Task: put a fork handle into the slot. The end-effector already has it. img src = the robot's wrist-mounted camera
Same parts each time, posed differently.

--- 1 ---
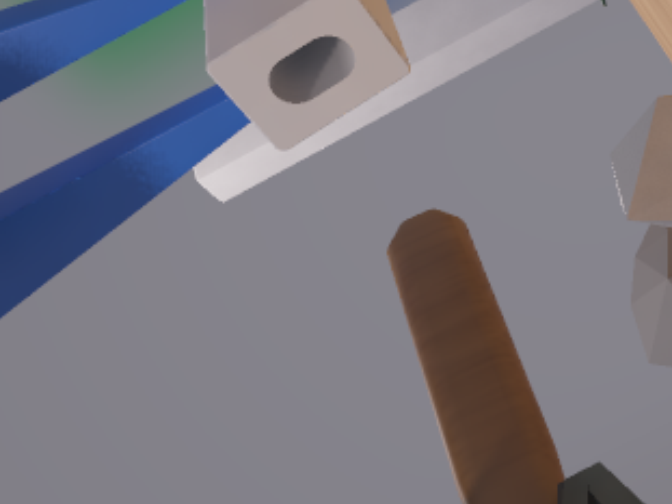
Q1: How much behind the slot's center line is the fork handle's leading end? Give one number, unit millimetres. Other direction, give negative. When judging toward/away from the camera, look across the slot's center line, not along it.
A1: 21.2
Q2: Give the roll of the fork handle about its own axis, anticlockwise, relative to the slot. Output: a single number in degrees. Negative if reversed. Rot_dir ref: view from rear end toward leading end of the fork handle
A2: -10
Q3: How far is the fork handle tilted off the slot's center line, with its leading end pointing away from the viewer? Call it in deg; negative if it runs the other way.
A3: -3
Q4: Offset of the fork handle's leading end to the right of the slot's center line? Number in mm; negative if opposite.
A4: 9.3
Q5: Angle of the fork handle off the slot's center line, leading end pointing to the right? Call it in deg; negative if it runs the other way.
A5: -1

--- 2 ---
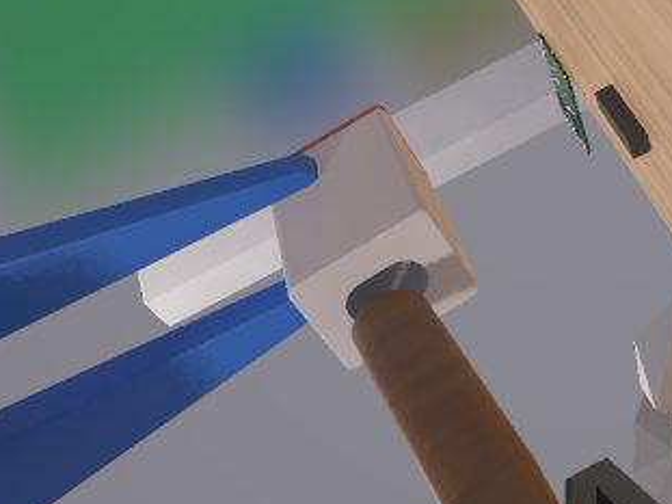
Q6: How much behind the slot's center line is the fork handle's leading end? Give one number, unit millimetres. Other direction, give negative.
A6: 1.8
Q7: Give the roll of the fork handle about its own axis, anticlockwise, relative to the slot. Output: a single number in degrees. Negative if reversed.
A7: -7
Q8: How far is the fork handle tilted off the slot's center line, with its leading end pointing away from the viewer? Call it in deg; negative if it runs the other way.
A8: 5
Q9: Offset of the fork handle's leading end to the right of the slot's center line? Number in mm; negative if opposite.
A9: -1.4
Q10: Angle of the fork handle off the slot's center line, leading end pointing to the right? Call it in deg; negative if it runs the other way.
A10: -7

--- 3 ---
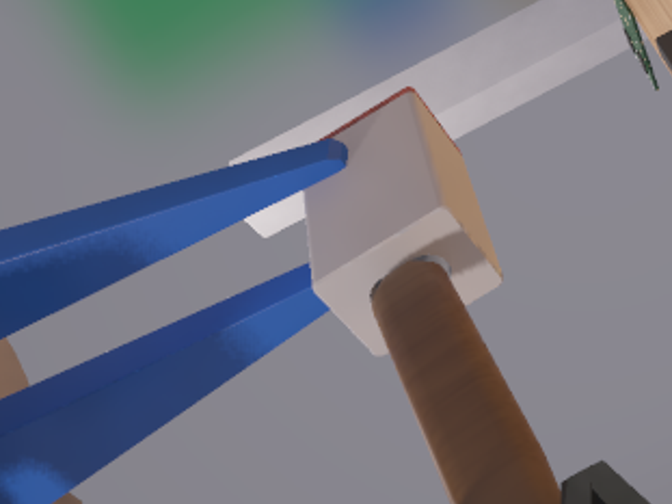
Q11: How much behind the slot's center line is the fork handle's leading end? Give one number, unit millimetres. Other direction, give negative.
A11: -2.3
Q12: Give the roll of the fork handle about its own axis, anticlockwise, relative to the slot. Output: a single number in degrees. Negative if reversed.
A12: -4
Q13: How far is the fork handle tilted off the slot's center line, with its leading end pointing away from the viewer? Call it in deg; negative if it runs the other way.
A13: 5
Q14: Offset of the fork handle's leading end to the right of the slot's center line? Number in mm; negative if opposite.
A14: -0.9
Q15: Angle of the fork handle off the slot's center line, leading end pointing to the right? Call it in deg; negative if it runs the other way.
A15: -7

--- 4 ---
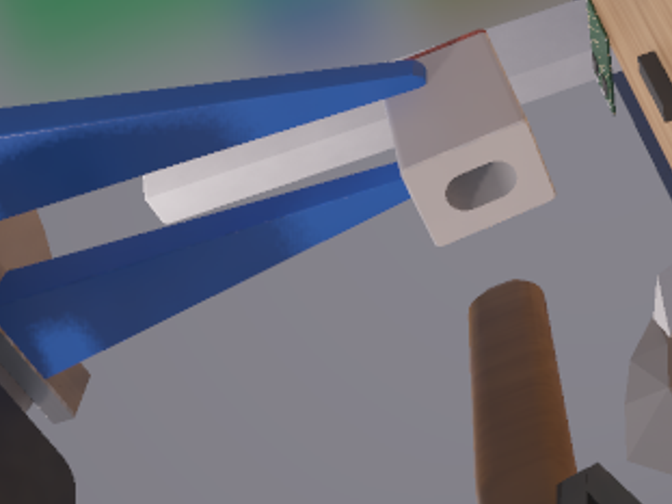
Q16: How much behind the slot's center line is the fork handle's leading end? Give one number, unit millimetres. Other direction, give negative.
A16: 1.2
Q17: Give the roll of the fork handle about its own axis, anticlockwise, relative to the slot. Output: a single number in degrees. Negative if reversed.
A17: 1
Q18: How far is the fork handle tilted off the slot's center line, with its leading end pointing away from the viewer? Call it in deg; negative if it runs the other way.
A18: 13
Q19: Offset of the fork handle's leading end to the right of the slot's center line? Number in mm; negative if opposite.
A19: -2.1
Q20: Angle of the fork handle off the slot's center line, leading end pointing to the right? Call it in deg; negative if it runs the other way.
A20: 6

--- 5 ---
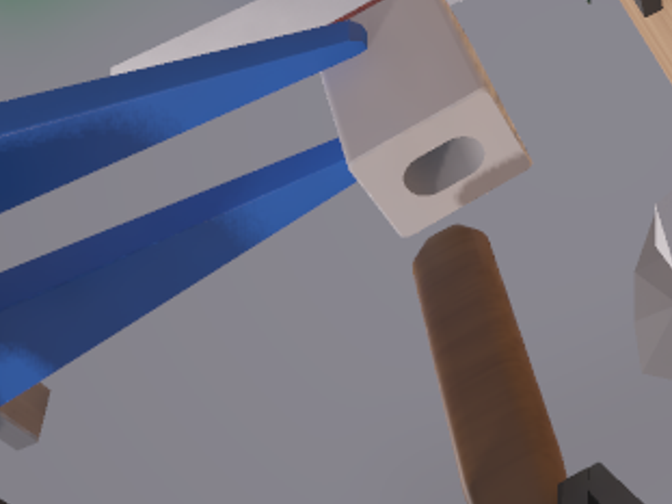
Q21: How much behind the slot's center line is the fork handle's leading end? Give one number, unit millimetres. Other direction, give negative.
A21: 6.7
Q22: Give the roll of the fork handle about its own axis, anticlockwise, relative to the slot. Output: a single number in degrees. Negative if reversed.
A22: 0
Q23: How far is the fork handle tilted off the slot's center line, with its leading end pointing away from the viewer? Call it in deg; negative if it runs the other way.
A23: 6
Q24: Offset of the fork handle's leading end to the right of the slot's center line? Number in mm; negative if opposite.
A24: -3.7
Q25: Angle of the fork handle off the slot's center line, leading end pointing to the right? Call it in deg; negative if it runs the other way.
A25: 3

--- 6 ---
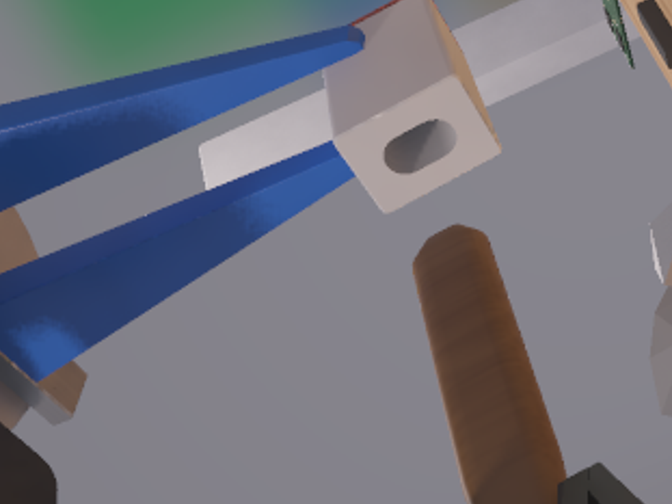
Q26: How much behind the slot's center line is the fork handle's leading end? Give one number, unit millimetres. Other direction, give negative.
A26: 0.0
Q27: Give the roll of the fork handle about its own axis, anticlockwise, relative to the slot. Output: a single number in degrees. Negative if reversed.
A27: 0
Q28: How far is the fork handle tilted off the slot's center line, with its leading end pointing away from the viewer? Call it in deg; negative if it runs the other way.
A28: 0
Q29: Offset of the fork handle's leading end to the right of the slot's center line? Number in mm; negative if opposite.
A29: 0.0
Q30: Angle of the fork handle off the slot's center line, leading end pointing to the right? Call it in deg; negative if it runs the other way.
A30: 0

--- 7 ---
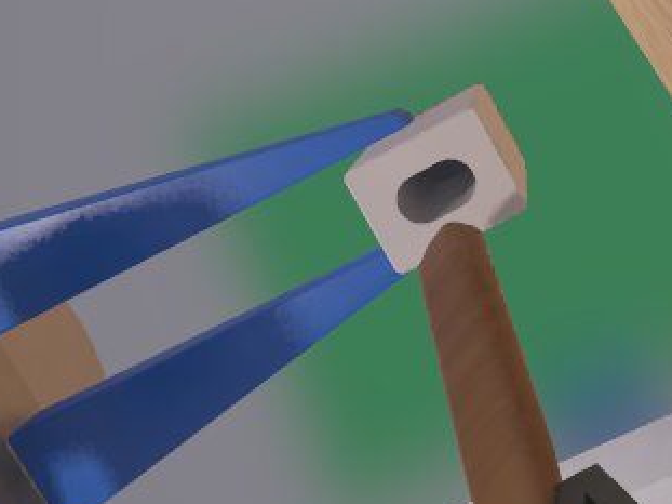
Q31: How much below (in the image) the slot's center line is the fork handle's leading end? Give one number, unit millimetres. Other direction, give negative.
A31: 5.4
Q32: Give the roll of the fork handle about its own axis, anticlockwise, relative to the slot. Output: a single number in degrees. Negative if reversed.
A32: 28
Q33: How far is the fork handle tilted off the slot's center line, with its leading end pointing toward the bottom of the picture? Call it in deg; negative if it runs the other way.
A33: -22
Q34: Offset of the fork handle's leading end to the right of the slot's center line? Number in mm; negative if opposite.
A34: 2.2
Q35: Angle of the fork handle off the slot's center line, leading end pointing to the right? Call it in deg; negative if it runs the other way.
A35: -13

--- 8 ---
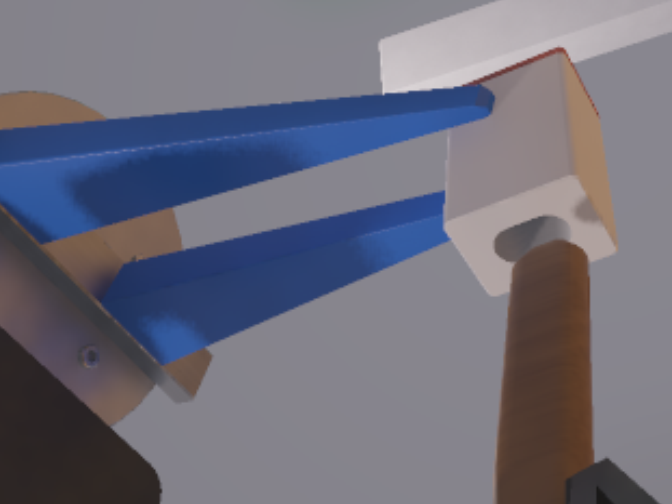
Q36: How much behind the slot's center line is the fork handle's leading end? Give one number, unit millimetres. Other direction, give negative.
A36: -4.5
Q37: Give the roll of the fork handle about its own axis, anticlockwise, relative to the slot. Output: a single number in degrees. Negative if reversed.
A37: 0
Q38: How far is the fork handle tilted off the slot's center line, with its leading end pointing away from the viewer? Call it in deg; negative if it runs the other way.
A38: 10
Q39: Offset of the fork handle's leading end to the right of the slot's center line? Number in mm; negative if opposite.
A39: 2.7
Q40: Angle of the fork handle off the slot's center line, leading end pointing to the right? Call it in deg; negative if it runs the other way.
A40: 3
